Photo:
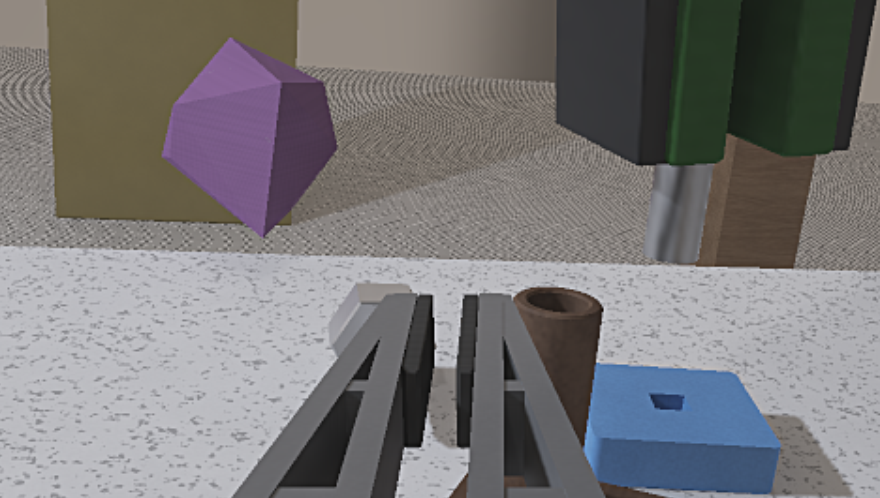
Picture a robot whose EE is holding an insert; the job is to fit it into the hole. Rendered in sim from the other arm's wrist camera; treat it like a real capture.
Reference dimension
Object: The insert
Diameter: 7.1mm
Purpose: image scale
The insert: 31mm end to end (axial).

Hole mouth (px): [558, 300]
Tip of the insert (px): [670, 254]
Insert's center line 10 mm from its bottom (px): [682, 178]
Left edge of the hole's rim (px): [528, 296]
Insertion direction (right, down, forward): [-0.10, 0.92, 0.37]
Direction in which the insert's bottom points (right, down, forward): [-0.10, 0.92, 0.37]
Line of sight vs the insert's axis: 74 deg
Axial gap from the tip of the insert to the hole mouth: 10.0 mm
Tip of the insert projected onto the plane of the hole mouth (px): [658, 327]
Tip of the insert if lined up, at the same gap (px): [567, 230]
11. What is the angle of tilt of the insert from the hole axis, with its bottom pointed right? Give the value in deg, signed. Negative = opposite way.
0
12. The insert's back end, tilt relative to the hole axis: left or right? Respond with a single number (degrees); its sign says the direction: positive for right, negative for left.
0
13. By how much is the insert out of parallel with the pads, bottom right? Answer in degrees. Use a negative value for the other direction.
-4
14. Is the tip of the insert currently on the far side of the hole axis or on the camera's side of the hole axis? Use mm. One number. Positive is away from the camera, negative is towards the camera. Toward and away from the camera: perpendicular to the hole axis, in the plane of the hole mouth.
-5.1
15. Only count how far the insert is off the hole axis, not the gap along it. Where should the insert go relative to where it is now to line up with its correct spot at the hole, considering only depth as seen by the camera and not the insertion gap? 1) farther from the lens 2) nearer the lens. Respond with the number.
1
